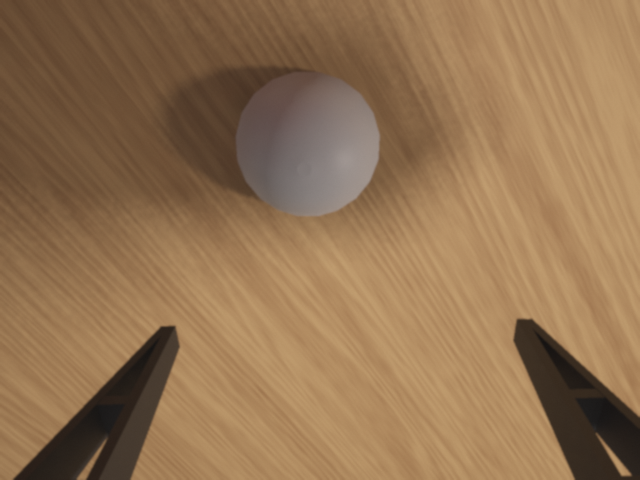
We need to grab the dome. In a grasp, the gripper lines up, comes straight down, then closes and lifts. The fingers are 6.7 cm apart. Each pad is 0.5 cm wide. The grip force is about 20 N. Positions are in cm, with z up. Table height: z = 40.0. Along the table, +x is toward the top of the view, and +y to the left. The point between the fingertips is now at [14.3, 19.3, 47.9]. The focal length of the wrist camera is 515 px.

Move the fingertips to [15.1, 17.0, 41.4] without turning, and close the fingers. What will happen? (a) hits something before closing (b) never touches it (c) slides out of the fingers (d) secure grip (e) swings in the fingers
a

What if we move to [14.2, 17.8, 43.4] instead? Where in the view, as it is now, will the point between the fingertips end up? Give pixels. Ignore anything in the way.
[393, 236]
